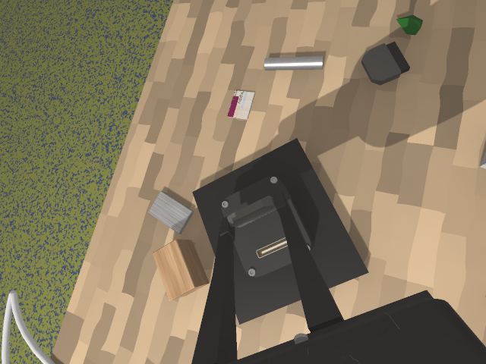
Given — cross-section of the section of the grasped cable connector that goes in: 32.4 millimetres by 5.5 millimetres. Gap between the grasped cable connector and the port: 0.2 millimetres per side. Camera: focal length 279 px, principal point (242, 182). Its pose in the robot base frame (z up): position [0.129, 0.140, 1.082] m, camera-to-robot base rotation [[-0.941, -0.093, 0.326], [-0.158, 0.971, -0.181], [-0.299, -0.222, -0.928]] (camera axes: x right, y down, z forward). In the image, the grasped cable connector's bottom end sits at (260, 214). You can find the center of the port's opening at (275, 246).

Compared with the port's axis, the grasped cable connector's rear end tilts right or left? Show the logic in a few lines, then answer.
Leading end at (260, 214)
30 mm back along its center line: (248, 210)
If it were straight, that would be at (250, 209)
The difference has a component of 2.1 px left
At about 1.34 px/mm, that's 2.1 / 1.34 = 1.6 mm
Its rear end leans asin(1.6 / 30) = 3° that way, so its leading end points right
Answer: Left
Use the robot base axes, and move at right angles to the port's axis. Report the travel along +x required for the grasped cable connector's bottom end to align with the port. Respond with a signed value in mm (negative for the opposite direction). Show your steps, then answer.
Move right ≈ 10.4 mm, along [-0.99, -0.17, 0.00]
Move toward the bottom of the picture ≈ 25.5 mm, along [-0.17, 0.99, 0.00]
x: 10.4 × -0.99 + 25.5 × -0.17 = -14.6 mm
Answer: -14.6
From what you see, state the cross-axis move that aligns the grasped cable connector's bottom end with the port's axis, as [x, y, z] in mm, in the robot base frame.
[-14.5, 23.5, 0.0]
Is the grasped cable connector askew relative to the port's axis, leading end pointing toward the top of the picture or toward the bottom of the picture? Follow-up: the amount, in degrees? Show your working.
Leading end at (260, 214)
30 mm back along its center line: (248, 210)
If it were straight, that would be at (250, 209)
The difference has a component of 1.1 px toward the bottom of the picture
At about 1.38 px/mm, that's 1.1 / 1.38 = 0.8 mm
Its rear end leans asin(0.8 / 30) = 2° that way, so its leading end points toward the top of the picture
Answer: Up, 2°
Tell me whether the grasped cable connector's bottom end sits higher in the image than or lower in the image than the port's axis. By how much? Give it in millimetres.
Higher, 25.5 mm
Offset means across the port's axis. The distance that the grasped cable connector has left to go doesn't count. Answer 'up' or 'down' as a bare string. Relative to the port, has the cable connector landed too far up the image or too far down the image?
up
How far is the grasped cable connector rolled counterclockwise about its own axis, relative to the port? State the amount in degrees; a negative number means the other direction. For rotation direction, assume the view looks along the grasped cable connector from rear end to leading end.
0
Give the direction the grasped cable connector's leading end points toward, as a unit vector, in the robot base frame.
[-0.05, -0.03, -1.00]
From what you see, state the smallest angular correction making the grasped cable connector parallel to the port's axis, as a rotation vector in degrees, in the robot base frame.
[2, -3, 0]
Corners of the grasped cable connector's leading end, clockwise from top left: (242, 219), (276, 202), (279, 208), (244, 225)
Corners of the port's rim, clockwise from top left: (256, 251), (292, 234), (295, 241), (259, 257)
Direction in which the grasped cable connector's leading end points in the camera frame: [0.35, 0.19, 0.92]
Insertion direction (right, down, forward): [0.30, 0.22, 0.93]
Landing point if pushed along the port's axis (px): (262, 215)
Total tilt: 3°
